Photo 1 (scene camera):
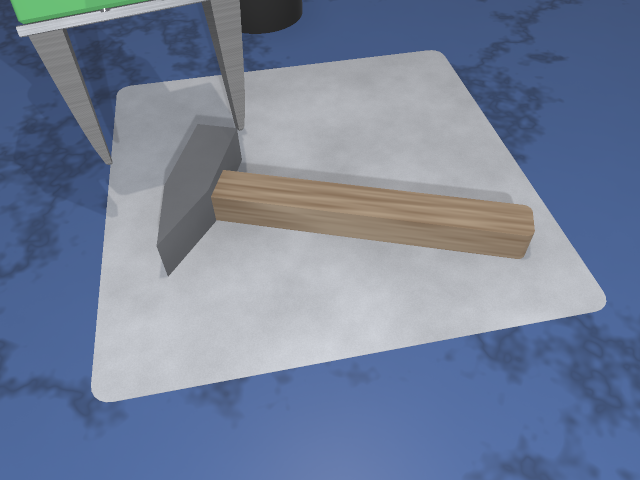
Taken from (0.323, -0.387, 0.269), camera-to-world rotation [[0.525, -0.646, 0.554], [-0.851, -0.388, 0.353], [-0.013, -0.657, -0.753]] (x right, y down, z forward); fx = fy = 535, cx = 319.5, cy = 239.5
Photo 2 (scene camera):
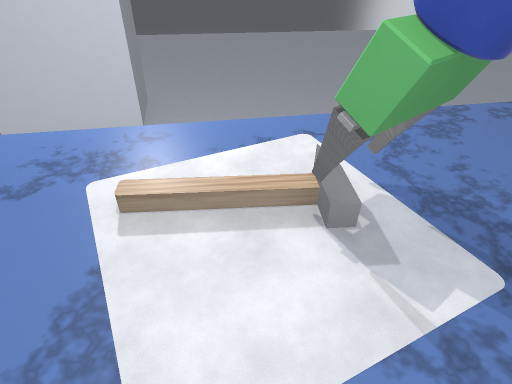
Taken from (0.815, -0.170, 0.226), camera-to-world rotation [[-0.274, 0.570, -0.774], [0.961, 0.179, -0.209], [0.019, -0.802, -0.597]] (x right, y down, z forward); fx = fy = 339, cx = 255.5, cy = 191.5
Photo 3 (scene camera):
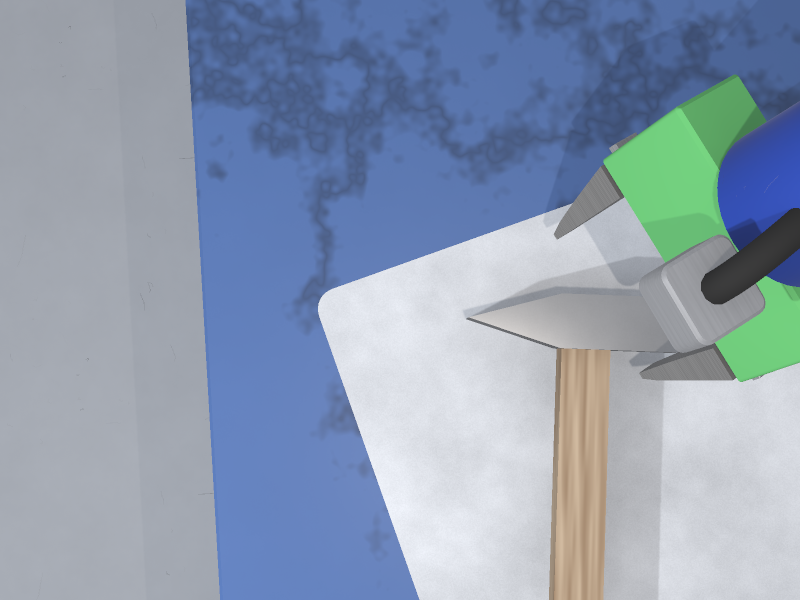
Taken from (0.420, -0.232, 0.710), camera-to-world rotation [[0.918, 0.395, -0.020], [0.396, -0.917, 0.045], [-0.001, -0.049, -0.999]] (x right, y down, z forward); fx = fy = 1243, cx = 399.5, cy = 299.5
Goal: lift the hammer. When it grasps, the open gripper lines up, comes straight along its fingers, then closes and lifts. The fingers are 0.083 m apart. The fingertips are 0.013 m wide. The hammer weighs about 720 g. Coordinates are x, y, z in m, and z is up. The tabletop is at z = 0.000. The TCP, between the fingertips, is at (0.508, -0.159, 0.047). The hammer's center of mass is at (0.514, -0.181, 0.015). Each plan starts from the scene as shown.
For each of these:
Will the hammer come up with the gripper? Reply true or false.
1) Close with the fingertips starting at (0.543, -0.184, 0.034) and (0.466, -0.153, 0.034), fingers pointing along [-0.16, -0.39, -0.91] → false
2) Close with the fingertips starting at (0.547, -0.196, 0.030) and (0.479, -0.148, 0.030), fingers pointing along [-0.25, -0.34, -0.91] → false
